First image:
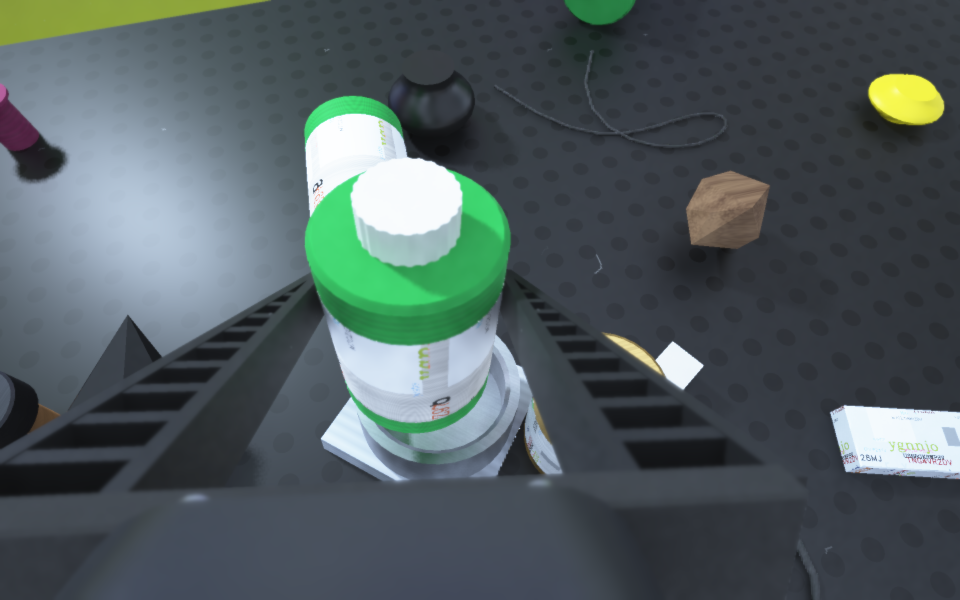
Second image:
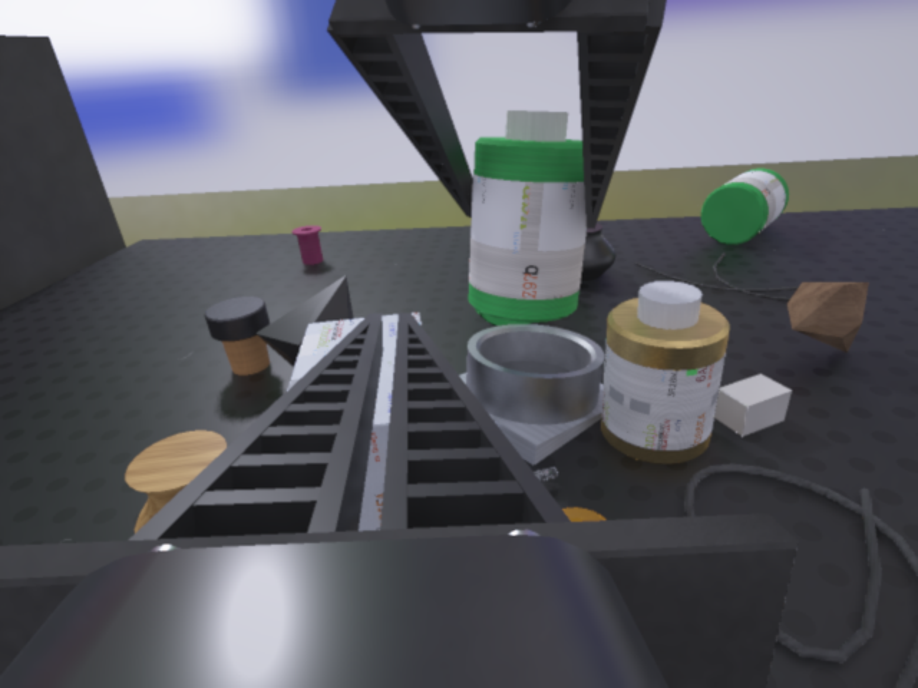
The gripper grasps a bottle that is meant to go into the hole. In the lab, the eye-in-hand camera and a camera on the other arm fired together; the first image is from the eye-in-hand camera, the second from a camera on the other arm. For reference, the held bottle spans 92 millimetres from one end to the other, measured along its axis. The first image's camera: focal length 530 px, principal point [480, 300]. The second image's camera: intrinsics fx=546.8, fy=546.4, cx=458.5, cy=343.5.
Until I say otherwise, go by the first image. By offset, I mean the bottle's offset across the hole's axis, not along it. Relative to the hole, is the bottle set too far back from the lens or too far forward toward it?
Too far forward toward the lens, 6.4 mm.
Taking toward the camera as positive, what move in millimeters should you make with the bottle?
-6.4 mm
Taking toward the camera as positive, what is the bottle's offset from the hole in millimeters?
6.4 mm
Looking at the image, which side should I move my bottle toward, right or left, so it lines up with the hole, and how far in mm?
Right, 8.0 mm
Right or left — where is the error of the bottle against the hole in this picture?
Left
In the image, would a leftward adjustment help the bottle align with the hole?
No
